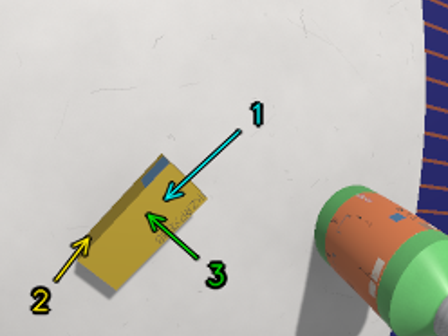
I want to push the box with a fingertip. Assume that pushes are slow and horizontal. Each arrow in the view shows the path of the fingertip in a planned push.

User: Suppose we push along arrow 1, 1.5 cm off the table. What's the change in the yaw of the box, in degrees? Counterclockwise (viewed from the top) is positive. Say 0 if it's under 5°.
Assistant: 0
